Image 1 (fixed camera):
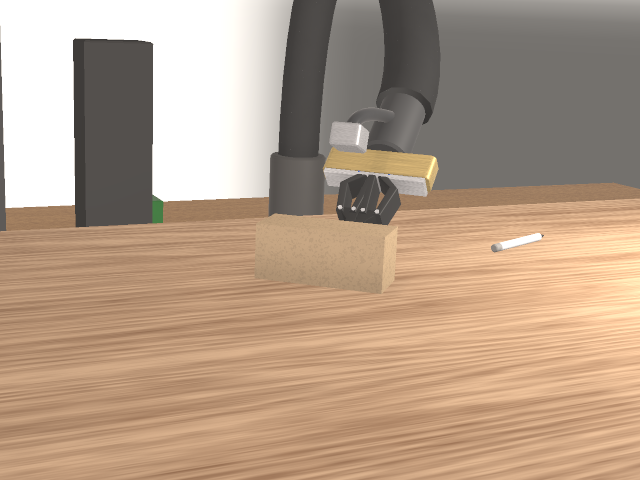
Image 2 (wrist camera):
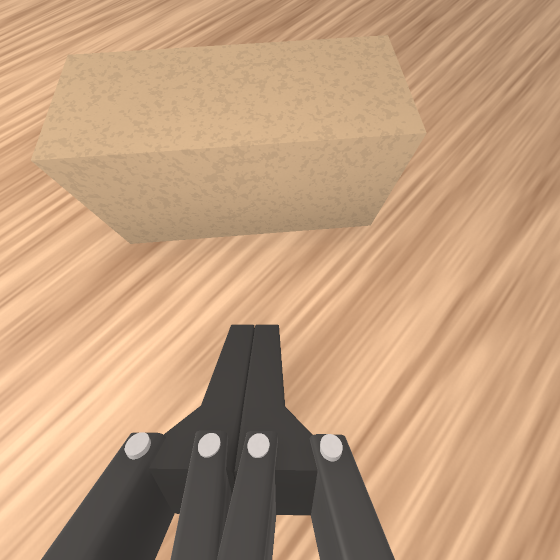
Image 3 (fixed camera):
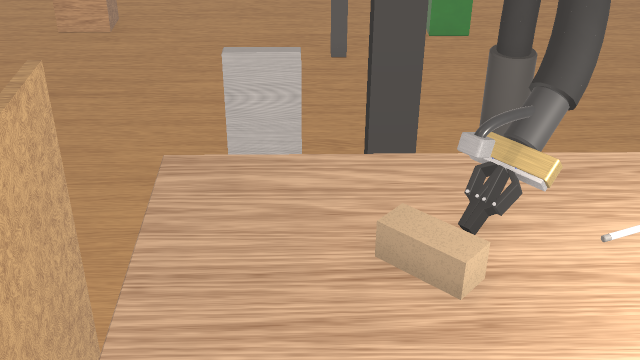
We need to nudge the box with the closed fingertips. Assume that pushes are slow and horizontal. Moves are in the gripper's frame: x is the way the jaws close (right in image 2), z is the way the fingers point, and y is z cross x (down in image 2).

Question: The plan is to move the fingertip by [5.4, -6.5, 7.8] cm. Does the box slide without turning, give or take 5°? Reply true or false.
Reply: false
